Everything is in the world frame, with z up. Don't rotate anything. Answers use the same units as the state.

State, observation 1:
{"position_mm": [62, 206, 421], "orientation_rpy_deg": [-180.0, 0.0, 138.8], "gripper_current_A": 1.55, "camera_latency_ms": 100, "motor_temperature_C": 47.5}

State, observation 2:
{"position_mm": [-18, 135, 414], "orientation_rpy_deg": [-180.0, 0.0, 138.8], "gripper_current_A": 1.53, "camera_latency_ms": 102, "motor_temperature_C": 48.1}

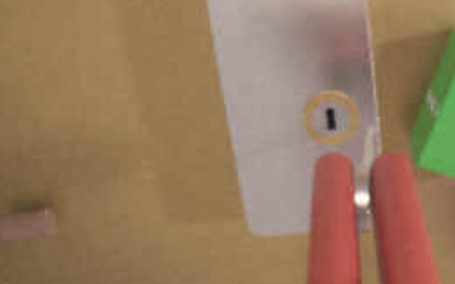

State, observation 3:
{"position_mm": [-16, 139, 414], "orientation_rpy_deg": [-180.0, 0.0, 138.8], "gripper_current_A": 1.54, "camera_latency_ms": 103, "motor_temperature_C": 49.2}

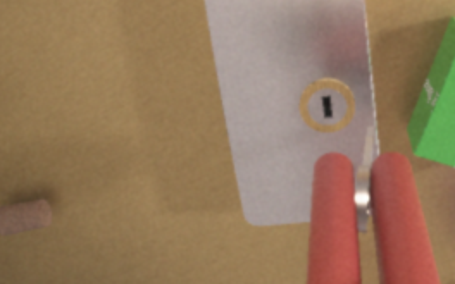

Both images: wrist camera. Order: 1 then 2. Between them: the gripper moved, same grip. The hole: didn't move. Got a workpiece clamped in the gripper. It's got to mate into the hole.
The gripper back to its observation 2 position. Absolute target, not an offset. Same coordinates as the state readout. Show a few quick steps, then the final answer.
Now at [-16, 139, 414]
Move by [-2, -4, 0]
x: -16 - 2 = -18
y: 139 - 4 = 135
z: 414 + 0 = 414
Final answer: [-18, 135, 414]
